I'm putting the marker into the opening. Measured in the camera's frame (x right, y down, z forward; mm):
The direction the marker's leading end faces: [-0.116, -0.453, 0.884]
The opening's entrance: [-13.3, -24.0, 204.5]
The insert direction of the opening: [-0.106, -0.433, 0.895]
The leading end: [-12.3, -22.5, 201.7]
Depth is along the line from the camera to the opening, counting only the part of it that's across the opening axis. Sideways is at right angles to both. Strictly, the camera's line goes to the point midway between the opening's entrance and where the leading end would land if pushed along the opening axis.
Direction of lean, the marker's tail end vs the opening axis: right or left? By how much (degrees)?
0 degrees
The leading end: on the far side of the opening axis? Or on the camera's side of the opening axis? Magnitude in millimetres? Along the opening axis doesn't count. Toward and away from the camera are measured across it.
0 mm
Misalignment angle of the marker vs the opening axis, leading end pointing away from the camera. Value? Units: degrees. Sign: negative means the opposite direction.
-1
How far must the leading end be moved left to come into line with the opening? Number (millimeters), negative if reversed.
+1
